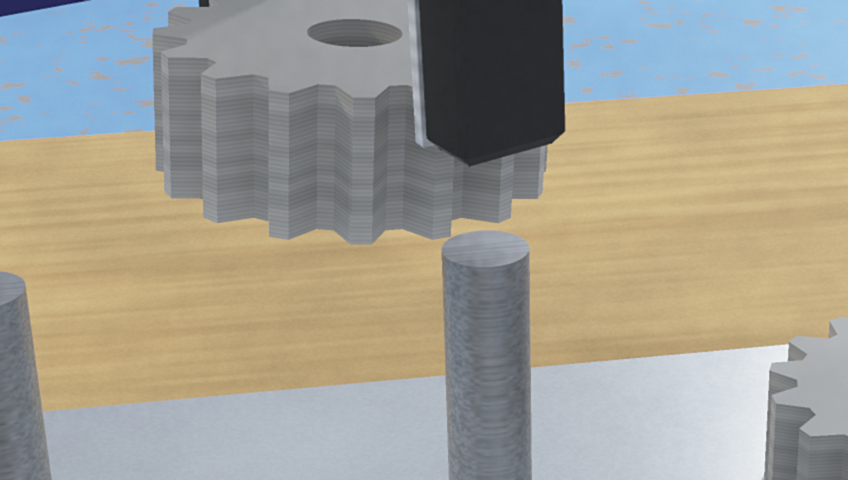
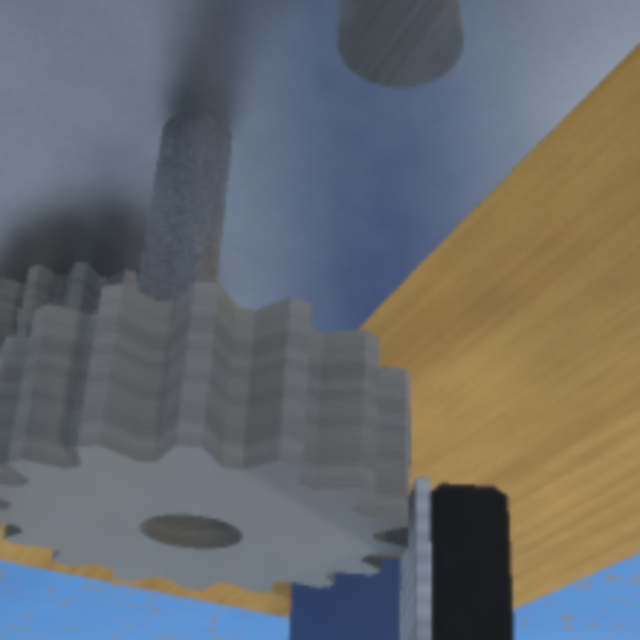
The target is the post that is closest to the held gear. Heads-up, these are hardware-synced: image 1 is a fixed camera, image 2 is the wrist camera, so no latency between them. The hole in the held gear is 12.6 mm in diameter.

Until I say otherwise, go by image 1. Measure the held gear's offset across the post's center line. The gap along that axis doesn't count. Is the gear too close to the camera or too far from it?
Too close
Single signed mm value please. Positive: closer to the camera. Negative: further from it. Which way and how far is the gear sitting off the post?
1.5
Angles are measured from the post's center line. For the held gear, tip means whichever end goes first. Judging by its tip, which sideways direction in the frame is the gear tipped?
Left
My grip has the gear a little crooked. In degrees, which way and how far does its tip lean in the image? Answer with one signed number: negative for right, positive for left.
4°
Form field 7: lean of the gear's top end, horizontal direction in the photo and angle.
Right, 4°
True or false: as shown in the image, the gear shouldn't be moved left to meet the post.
True
